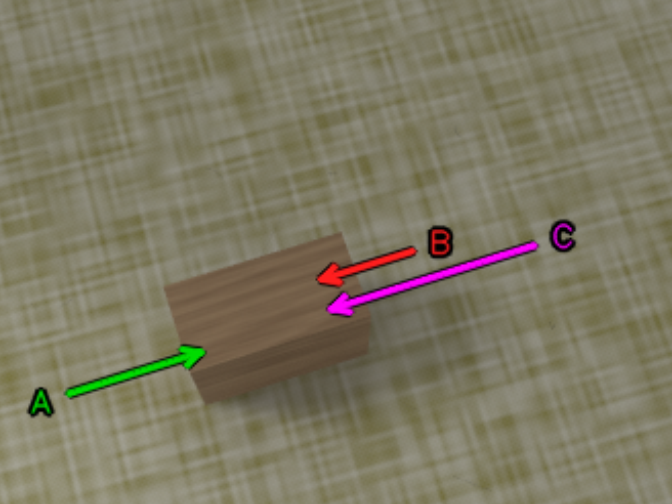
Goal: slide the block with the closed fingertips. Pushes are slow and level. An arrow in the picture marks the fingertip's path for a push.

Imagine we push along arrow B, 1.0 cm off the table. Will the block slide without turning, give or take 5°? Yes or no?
No
